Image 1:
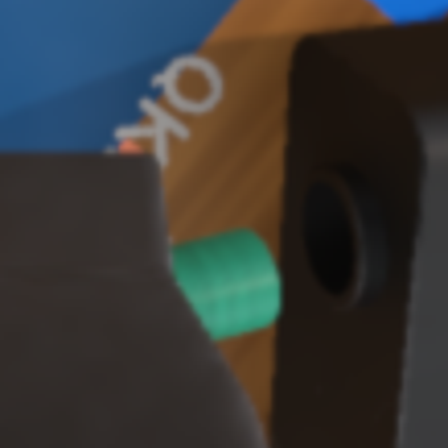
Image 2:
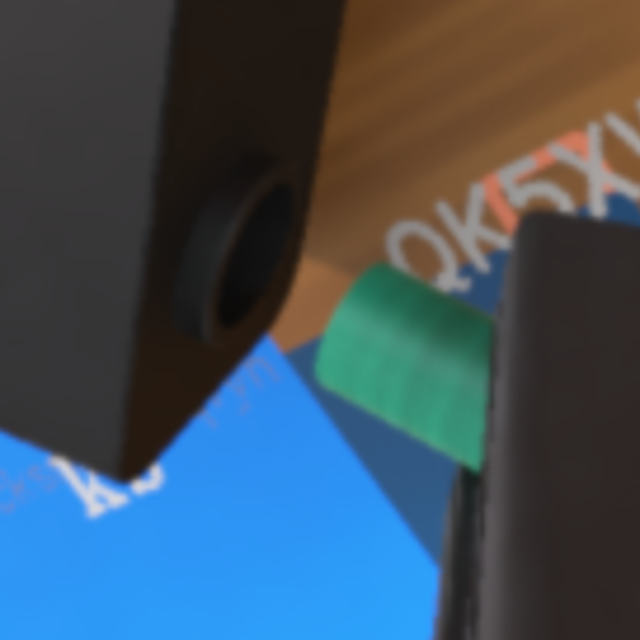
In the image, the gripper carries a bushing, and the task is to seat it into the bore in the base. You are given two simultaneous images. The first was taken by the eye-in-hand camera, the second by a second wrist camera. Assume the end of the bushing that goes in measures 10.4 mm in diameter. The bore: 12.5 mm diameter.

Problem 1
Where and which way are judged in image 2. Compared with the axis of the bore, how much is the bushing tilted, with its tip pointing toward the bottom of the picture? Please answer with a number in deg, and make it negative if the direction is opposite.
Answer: -6
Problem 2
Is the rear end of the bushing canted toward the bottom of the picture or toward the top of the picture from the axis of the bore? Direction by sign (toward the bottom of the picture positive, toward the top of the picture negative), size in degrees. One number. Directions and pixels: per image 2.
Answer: 6
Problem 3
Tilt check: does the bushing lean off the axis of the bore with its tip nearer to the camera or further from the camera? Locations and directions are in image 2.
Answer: further
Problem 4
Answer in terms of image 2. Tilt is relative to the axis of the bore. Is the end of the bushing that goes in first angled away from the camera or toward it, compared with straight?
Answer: away
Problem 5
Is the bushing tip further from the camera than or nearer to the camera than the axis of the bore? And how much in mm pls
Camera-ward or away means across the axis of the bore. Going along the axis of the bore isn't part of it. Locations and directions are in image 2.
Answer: nearer, 4 mm
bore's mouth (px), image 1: [327, 238]
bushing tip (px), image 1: [251, 277]
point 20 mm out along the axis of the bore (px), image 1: [154, 266]
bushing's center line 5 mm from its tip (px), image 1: [210, 288]
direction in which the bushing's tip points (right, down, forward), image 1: [0.89, -0.17, 0.42]
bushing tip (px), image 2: [356, 323]
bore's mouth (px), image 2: [257, 255]
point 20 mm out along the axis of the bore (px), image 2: [483, 345]
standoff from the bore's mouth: 11 mm
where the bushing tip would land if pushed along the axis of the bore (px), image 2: [233, 273]
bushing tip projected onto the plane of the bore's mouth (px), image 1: [344, 261]
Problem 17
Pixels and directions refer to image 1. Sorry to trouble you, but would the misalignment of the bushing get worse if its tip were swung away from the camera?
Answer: Yes
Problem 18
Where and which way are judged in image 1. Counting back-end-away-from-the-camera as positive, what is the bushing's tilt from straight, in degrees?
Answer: -7 degrees
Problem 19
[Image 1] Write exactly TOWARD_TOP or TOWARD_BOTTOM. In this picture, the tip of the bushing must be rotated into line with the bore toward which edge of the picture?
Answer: TOWARD_BOTTOM
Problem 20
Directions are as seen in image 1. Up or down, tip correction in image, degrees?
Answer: Down 4°
